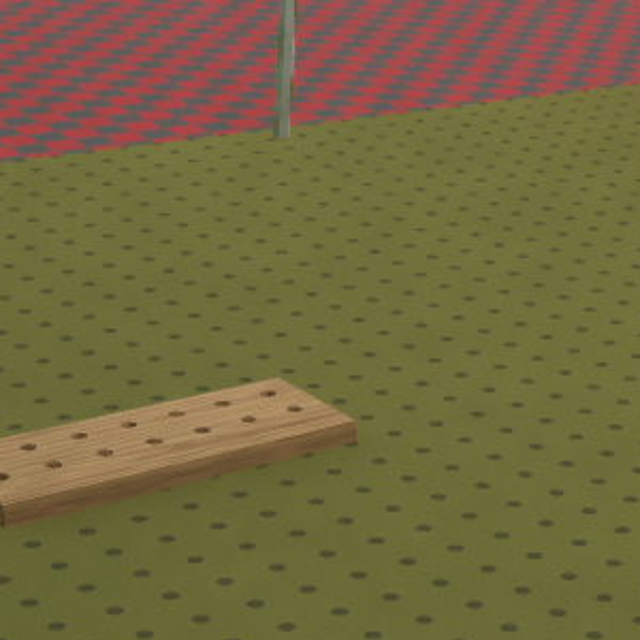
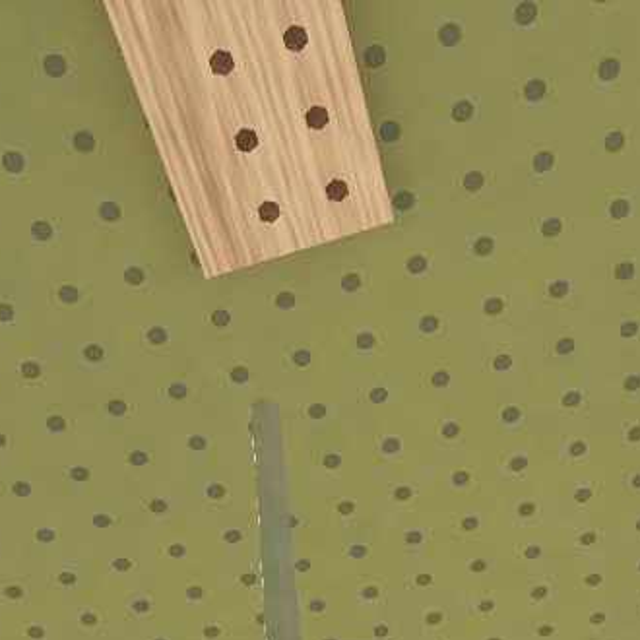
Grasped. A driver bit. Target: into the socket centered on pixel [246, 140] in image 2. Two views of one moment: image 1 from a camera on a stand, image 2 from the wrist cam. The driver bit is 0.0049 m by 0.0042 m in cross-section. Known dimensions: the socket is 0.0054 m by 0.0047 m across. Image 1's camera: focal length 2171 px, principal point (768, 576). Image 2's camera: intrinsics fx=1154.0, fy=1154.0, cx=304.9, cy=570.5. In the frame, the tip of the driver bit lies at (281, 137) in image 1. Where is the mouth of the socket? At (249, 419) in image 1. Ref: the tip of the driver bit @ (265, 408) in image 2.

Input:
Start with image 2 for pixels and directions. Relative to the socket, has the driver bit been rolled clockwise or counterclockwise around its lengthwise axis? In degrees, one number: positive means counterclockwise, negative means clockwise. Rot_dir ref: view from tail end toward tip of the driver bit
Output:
-16

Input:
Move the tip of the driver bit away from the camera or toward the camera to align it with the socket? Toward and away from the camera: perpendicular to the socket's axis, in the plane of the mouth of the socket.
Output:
toward

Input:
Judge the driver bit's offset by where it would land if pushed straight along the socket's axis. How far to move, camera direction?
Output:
11.0 mm toward the camera.

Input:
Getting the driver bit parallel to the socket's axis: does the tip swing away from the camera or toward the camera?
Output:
away

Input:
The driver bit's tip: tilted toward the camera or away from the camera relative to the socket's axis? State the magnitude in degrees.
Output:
toward, 4°

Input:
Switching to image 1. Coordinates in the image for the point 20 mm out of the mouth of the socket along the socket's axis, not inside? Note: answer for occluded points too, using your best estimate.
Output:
(247, 357)

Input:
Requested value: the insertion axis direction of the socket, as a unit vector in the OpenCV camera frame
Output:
[-0.08, 0.90, 0.43]

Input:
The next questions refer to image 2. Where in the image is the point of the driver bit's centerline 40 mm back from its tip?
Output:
(279, 588)

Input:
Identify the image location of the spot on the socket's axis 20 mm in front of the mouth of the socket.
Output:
(251, 176)

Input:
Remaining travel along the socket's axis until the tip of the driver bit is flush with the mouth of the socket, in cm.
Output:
8.72 cm

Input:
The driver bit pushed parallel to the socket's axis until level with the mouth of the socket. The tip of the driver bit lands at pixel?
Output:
(241, 193)

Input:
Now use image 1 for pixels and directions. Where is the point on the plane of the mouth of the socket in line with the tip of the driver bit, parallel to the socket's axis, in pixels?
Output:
(286, 417)

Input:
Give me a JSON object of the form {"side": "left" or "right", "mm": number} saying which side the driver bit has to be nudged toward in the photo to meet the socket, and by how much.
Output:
{"side": "left", "mm": 11.1}

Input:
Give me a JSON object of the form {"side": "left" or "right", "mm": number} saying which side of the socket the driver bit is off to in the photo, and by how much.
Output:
{"side": "right", "mm": 11.1}
